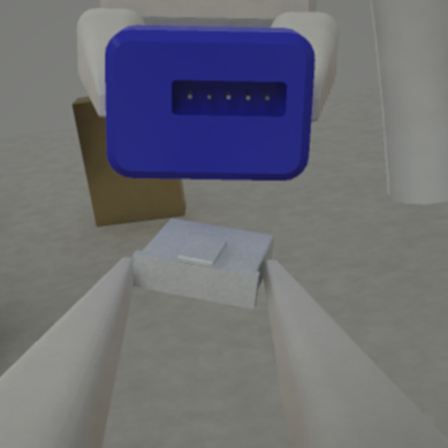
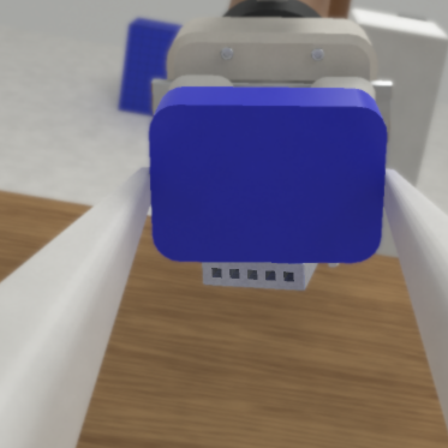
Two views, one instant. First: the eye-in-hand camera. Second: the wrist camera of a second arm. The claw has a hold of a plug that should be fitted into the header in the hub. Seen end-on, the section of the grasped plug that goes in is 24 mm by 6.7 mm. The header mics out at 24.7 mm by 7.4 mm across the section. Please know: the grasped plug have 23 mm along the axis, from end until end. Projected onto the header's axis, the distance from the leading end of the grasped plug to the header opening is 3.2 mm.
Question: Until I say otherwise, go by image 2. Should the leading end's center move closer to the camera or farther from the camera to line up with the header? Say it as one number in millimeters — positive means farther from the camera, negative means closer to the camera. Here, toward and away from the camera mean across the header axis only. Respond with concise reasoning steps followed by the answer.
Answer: Leading end at (252, 274), header at (247, 148)
Gap along the axis ≈ 3.2 mm
Pushed straight in, it lands at (252, 281)
Its miss has a component of 132.6 px farther from the camera
Scale that way ≈ 4.28 px/mm
Offset = 132.6 / 4.28 = 31.0 mm
So: -31.0
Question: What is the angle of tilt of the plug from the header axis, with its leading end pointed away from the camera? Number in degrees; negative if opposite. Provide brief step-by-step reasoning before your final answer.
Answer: Leading end at (252, 274)
10 mm back along its center line: (263, 257)
If it were straight, that would be at (253, 255)
The difference has a component of 1.4 px farther from the camera
At about 3.85 px/mm, that's 1.4 / 3.85 = 0.4 mm
Its tail end leans asin(0.4 / 10) = 2° that way, so its leading end points closer to the camera
So: -2
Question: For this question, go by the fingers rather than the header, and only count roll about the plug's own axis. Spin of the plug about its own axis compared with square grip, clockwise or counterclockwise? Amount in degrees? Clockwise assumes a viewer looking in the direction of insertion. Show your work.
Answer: Across its leading end, its midline runs from (201, 272) to (304, 277)
Square in the fingers, that would run from (201, 268) to (304, 280)
So it's rolled about 4° clockwise
So: 4° clockwise
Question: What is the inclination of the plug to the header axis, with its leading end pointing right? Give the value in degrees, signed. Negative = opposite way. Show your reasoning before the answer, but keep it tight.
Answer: Leading end at (252, 274)
10 mm back along its center line: (263, 257)
If it were straight, that would be at (253, 255)
The difference has a component of 10.6 px right
At about 4.24 px/mm, that's 10.6 / 4.24 = 2.5 mm
Its tail end leans asin(2.5 / 10) = 14° that way, so its leading end points left
So: -14
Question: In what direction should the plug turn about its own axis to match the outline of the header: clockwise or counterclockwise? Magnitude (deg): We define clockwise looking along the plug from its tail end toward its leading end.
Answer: 4° counterclockwise
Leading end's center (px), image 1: (220, 240)
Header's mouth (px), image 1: (228, 98)
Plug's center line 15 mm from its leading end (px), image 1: (203, 265)
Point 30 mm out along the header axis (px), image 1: (233, 124)
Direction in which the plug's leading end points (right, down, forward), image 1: [0.26, -0.36, 0.90]
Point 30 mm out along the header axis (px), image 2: (250, 108)
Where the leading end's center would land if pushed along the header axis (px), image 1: (220, 235)
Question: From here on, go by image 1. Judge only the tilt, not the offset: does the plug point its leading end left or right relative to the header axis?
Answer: Right
